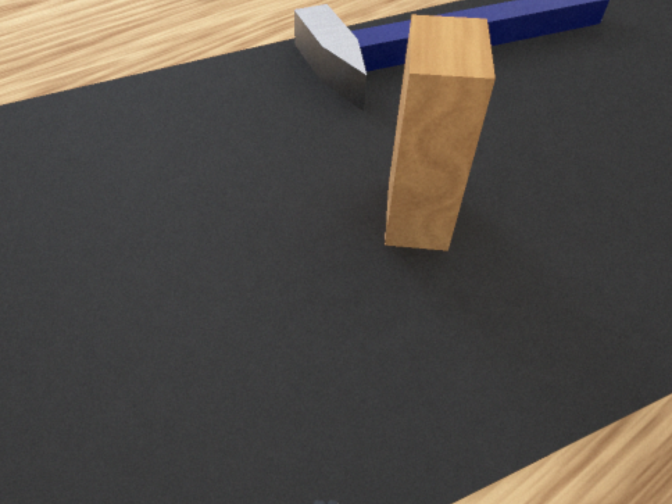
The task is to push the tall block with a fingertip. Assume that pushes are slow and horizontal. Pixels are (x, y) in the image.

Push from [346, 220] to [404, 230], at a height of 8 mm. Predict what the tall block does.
It slides, and turns counterclockwise by about 20° (seen from above).
